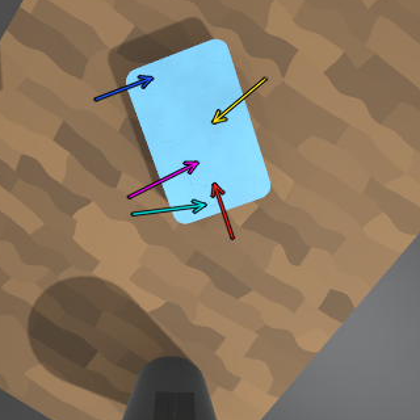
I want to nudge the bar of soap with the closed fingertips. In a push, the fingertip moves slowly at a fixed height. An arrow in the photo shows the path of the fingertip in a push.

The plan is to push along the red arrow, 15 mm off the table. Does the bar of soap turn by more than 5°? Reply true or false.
false

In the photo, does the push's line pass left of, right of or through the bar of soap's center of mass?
Through it

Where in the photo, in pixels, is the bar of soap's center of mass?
[198, 134]

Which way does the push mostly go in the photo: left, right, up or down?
up

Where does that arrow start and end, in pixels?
From [232, 238] to [214, 184]
